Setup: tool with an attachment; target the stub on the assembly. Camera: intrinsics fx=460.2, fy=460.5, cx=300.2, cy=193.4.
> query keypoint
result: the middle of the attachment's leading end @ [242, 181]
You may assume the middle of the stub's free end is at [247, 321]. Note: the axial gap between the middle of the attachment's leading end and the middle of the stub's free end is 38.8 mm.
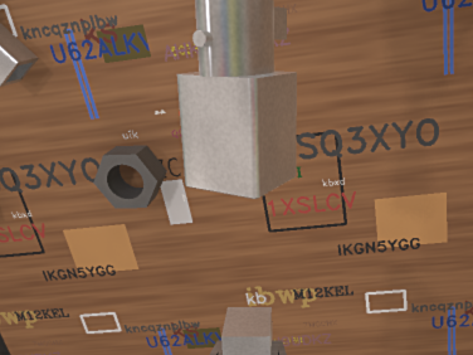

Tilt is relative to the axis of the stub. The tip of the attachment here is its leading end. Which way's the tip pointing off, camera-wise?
Toward the camera.

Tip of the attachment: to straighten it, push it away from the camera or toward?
Away

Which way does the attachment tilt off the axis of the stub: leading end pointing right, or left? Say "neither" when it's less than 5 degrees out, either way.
neither

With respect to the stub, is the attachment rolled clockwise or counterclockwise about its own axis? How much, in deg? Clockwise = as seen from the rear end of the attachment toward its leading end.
clockwise, 27.0 degrees

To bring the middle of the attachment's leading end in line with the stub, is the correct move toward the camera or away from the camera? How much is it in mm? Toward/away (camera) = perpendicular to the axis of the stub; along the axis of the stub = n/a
0 mm

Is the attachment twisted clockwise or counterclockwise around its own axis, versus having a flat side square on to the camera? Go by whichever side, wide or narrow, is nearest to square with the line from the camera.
clockwise
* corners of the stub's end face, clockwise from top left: [227, 307], [271, 306], [269, 336], [221, 336]
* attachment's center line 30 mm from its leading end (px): [238, 42]
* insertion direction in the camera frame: [-0.01, 0.92, 0.38]
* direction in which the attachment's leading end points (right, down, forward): [-0.01, 0.95, 0.32]
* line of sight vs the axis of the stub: 52.3 degrees
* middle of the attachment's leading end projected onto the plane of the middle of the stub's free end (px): [248, 320]
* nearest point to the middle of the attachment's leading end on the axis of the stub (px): [241, 181]
